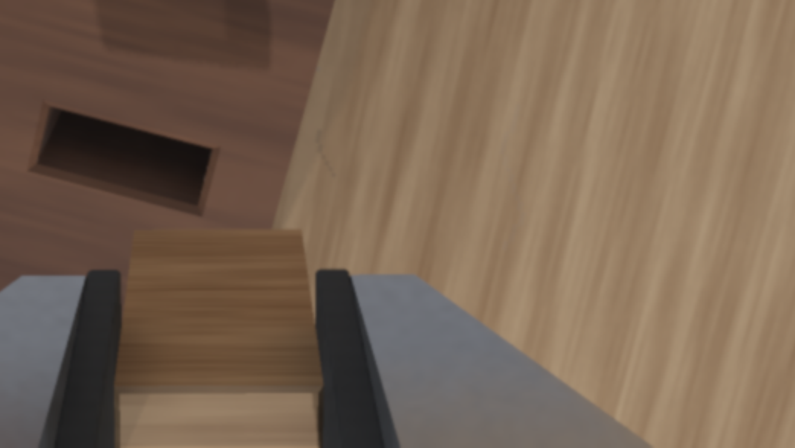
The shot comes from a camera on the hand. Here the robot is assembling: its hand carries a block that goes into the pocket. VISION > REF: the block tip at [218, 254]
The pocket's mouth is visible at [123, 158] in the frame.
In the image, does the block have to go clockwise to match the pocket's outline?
Yes.

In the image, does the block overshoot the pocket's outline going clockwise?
No.

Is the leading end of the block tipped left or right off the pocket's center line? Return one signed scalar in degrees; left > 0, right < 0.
4

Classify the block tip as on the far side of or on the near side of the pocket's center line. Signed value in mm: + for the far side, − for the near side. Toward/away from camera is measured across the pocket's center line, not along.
1.2

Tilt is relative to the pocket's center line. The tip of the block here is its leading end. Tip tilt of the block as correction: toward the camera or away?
As correction, the tip should be tilted 6° toward the camera.

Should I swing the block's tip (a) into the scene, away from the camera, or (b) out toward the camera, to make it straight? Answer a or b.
b

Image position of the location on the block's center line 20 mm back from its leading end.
[218, 345]

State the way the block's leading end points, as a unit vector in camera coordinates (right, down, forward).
[0.01, -0.21, 0.98]

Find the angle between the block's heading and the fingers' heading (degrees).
0°

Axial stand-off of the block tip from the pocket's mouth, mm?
11.7 mm

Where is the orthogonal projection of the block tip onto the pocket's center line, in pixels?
[104, 209]

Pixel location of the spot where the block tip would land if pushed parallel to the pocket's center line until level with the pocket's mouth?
[228, 200]

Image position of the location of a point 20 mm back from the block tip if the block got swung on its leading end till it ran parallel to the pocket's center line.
[195, 366]
